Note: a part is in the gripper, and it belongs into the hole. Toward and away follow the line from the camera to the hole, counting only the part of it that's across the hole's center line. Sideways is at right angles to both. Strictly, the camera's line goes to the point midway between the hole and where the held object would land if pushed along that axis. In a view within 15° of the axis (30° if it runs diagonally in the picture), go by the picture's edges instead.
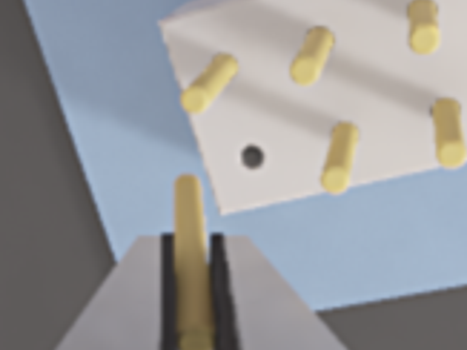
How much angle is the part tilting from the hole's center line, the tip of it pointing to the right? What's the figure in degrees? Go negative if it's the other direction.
-14
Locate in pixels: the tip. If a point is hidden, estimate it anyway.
(186, 184)
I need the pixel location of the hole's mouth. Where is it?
(251, 157)
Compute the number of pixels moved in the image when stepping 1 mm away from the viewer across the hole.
4.4
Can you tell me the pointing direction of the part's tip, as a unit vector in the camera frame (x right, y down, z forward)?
[0.00, -0.38, 0.92]
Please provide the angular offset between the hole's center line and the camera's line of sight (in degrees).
20
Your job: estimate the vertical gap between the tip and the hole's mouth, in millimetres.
31.2
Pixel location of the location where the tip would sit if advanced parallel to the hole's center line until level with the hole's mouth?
(219, 136)
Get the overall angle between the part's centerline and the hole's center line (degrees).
14
